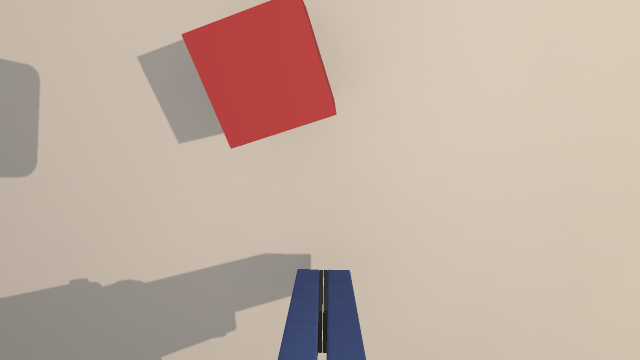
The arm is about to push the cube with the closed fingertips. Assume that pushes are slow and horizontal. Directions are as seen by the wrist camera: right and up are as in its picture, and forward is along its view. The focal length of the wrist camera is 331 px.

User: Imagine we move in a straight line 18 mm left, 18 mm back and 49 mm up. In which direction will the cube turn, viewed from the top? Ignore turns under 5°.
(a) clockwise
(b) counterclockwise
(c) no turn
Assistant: a
